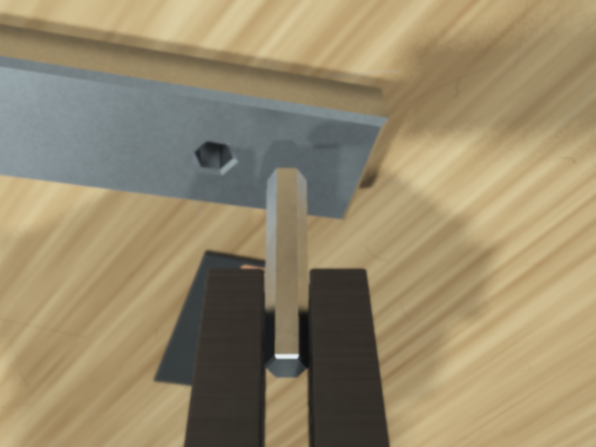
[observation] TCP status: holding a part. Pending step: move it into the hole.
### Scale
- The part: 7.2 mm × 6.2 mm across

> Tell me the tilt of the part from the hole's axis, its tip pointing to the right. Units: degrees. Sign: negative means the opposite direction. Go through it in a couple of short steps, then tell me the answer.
Tip at (286, 178)
30 mm back along its center line: (286, 310)
If it were straight, that would be at (302, 305)
The difference has a component of 15.7 px to the left
At about 6.21 px/mm, that's 15.7 / 6.21 = 2.5 mm
Its rear end leans asin(2.5 / 30) = 5° that way, so its tip points to the right
Final answer: 5
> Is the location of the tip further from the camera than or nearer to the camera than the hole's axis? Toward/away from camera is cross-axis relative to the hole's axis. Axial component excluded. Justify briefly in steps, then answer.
Tip at (286, 178), hole at (214, 158)
Gap along the axis ≈ 10.7 mm
Pushed straight in, it lands at (282, 140)
Its miss has a component of 12.6 px nearer to the camera
Scale that way ≈ 4.01 px/mm
Offset = 12.6 / 4.01 = 3.1 mm
Final answer: nearer
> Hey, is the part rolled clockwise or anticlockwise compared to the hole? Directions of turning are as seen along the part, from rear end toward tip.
anticlockwise
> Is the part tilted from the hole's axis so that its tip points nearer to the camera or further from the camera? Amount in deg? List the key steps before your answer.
Tip at (286, 178)
30 mm back along its center line: (286, 310)
If it were straight, that would be at (302, 305)
The difference has a component of 3.6 px further from the camera
At about 3.92 px/mm, that's 3.6 / 3.92 = 0.9 mm
Its rear end leans asin(0.9 / 30) = 2° that way, so its tip points nearer to the camera
Final answer: nearer, 2 deg
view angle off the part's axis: 45 deg
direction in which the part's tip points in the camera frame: [0.00, -0.78, 0.62]
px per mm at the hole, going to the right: 5.2
